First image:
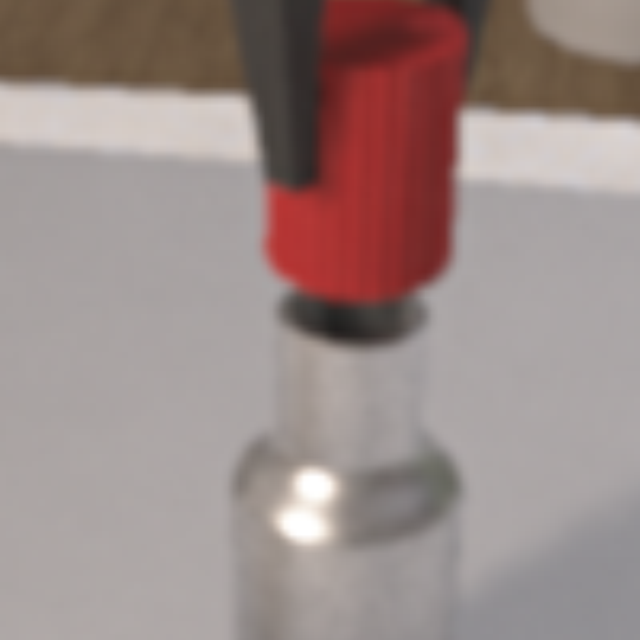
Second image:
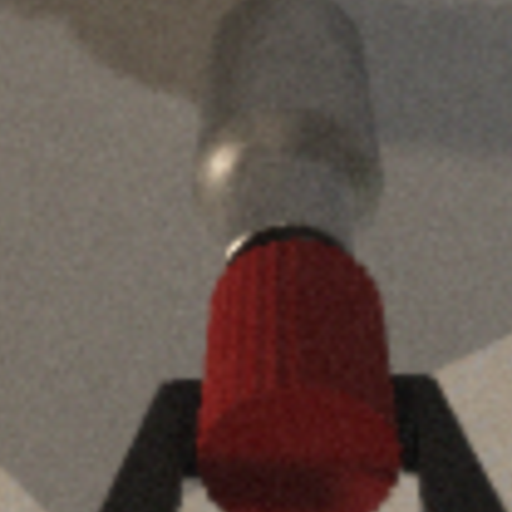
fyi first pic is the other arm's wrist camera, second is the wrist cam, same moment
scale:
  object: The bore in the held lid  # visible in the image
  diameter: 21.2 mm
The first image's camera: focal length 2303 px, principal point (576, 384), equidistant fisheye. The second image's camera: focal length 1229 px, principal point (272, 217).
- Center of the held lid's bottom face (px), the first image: (358, 253)
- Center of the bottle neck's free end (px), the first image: (352, 309)
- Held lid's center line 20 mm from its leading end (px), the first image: (363, 115)
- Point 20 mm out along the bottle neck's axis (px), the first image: (356, 174)
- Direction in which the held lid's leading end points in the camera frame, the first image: [-0.08, 0.85, 0.52]
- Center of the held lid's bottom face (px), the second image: (295, 312)
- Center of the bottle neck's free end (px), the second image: (288, 280)
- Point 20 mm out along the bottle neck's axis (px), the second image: (289, 363)
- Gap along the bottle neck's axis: 8 mm
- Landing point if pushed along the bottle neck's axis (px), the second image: (295, 280)
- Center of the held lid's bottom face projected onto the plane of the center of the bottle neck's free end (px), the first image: (357, 306)
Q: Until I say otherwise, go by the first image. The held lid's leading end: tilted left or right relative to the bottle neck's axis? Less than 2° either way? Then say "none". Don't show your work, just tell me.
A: none
